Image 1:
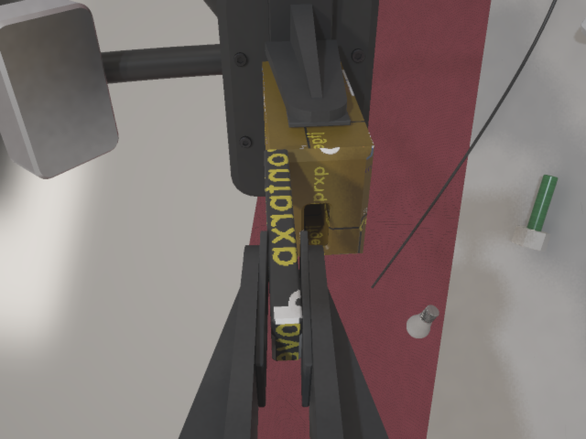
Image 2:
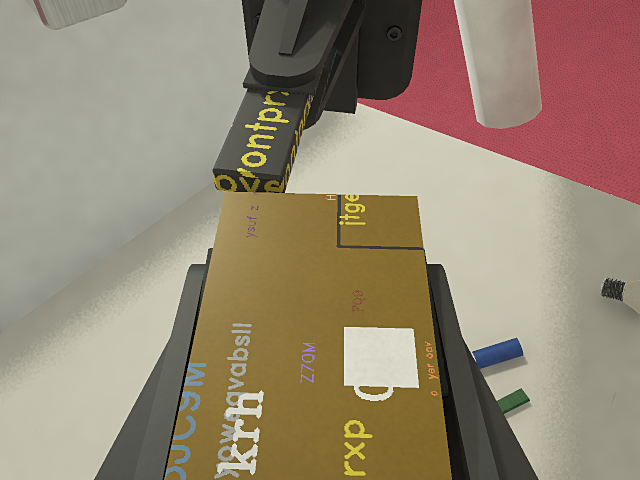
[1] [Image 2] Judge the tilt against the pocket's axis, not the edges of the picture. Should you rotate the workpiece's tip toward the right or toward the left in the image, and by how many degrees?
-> Toward the right, 7°
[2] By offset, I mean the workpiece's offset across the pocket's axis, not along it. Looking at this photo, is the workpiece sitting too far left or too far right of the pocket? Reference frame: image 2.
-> It's sitting too far left.
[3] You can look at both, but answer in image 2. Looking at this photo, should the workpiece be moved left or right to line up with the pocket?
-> It should be moved right.
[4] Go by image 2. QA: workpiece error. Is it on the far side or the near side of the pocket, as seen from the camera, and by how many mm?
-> Near side, 10 mm
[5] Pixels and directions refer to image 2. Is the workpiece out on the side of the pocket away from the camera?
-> No
